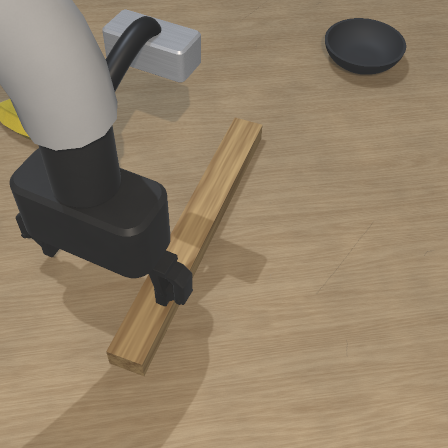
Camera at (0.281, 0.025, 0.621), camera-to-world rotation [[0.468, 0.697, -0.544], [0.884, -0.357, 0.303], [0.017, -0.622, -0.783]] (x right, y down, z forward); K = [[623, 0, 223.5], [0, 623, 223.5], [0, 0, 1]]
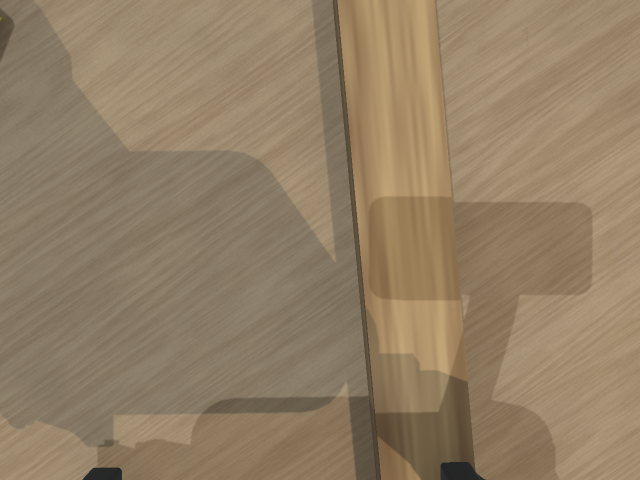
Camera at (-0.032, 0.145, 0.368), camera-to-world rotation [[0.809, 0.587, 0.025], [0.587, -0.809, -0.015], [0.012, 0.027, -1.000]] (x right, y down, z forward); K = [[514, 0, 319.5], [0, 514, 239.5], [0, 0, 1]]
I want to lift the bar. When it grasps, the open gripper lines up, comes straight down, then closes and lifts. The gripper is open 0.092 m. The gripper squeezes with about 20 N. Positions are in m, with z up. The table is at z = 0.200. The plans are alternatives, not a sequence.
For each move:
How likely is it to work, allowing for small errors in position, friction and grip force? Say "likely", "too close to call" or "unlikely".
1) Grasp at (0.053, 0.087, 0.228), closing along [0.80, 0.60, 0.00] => unlikely
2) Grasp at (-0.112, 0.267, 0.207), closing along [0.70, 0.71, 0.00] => unlikely
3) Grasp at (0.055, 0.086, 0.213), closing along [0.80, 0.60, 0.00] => likely
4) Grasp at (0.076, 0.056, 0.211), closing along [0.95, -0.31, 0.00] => unlikely
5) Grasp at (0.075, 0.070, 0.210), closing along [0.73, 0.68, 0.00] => likely
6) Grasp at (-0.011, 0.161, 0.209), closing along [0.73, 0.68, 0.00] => likely
